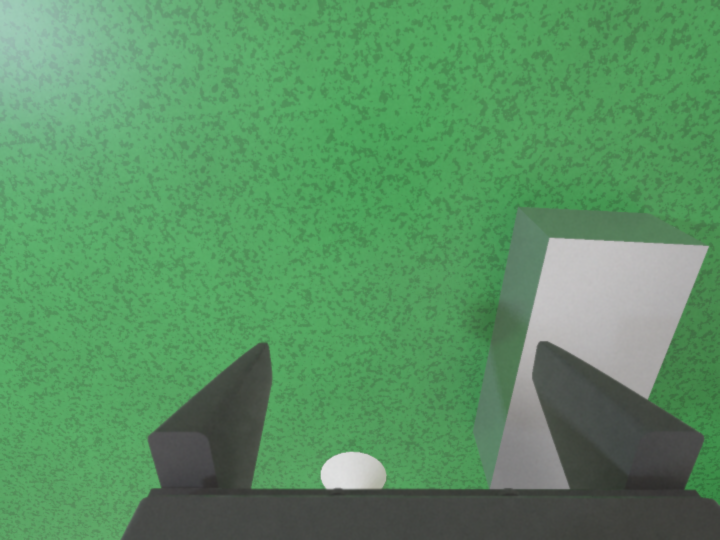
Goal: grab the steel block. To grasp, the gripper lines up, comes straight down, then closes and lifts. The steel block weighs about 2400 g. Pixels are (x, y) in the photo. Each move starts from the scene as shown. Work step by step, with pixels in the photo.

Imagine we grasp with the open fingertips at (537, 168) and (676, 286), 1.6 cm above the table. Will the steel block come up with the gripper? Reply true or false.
Way in: clear.
The fingers overlap it by 2.4 cm from their tips.
They meet a corner or a slope.
That's too steep for friction to hold.
Answer: false

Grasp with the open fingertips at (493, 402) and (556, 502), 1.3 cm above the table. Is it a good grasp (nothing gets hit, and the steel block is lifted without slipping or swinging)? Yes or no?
Way in: a finger hits the steel block at (500, 443).
Answer: No
